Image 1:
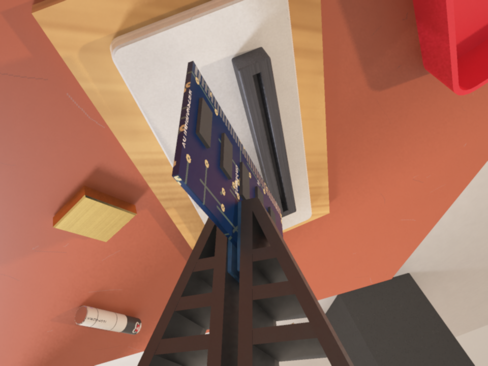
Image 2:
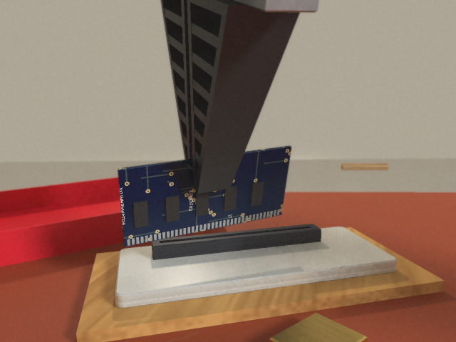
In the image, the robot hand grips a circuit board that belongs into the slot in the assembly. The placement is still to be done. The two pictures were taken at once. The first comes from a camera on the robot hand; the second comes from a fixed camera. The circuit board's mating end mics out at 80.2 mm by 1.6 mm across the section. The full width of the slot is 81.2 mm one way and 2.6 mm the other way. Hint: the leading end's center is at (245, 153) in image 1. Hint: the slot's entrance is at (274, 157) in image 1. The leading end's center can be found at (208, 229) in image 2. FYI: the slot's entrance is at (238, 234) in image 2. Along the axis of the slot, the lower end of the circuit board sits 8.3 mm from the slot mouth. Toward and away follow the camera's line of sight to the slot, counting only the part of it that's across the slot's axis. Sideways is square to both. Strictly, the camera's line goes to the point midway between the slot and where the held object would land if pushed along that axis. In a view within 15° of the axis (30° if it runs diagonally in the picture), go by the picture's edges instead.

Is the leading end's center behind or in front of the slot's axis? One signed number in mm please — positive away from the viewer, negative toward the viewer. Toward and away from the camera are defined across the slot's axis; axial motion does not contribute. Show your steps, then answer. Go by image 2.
Image 2: leading end at (208, 229), slot at (238, 234)
Image 1: leading end at (245, 153), slot at (274, 157)
Let g be the gap along the axis, d the offset away from image 2's camera, and s the offset to the right in image 2
s ≈ -15.0 mm
In image 2 it looks 2.7 mm out along the axis: 0.95 g + 0.32 d + 0.01 s = 2.7
In image 1 it looks -8.0 mm across the axis (right is positive): 0.92 d - 0.4 s = -8.0
Solving: g = 8.1 mm, d = -15.2 mm
=> -15.2

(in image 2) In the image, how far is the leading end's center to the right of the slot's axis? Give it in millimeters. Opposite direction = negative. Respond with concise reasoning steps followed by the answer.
Leading end at (208, 229), slot at (238, 234)
Gap along the axis ≈ 8.3 mm
Pushed straight in, it lands at (208, 245)
Its miss has a component of 29.6 px to the left
Scale that way ≈ 1.98 px/mm
Offset = 29.6 / 1.98 = 14.9 mm
=> -14.9

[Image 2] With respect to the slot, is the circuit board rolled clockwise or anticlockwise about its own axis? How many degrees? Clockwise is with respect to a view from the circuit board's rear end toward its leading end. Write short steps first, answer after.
Across its leading end, its midline runs from (128, 245) to (277, 214)
Matched to the slot, that would run from (126, 236) to (283, 222)
So it's rolled about 10° anticlockwise
=> anticlockwise, 10°

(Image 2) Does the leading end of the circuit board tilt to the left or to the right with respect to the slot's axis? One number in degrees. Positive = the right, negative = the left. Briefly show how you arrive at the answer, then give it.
Leading end at (208, 229)
10 mm back along its center line: (209, 211)
If it were straight, that would be at (207, 208)
The difference has a component of 1.6 px to the right
At about 2.1 px/mm, that's 1.6 / 2.1 = 0.8 mm
Its rear end leans asin(0.8 / 10) = 5° that way, so its leading end points to the left
=> -5

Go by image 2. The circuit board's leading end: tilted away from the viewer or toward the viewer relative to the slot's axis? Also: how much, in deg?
away, 19°
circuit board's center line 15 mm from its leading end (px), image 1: (245, 187)
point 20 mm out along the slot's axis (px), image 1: (295, 193)
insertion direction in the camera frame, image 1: [-0.33, -0.71, 0.63]
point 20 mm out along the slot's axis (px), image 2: (237, 197)
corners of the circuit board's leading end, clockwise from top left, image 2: (127, 244), (276, 214), (278, 215), (128, 246)
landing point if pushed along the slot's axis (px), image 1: (237, 138)
